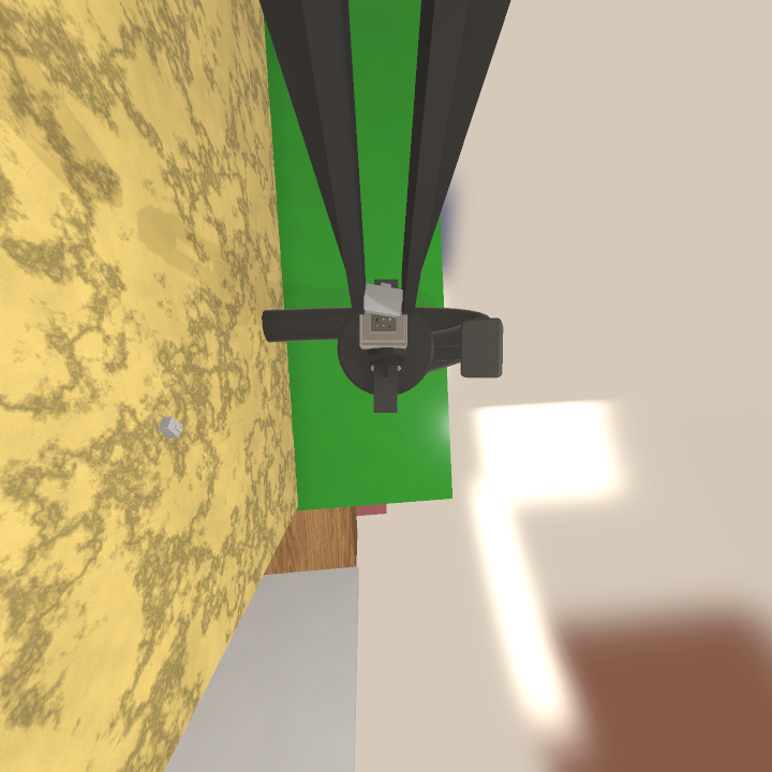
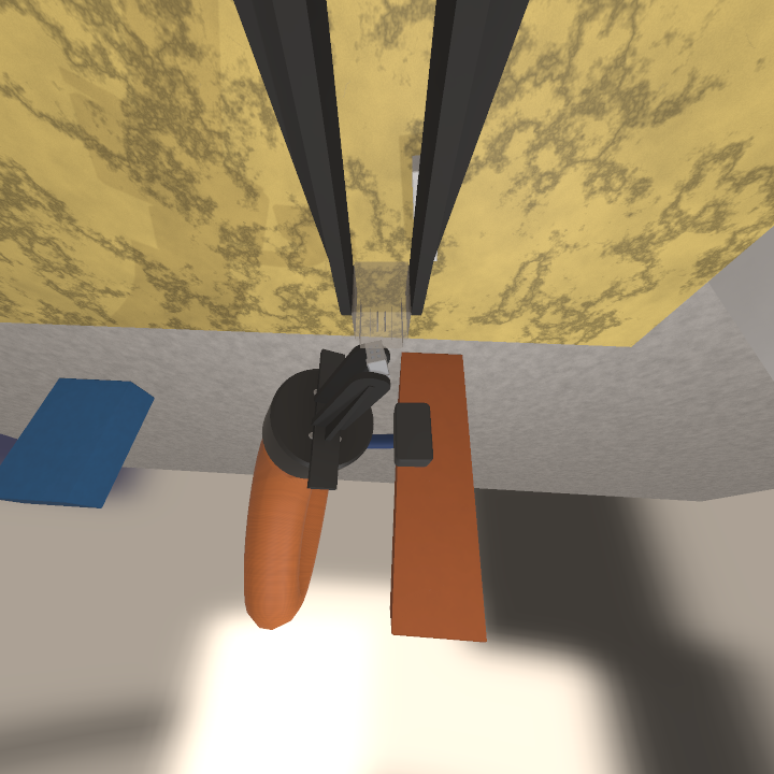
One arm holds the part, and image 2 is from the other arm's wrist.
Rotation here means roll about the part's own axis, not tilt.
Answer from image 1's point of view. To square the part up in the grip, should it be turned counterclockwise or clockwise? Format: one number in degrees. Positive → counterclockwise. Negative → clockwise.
9

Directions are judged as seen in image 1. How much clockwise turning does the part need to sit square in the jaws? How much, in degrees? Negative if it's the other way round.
-9

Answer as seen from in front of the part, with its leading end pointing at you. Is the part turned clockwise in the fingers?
No
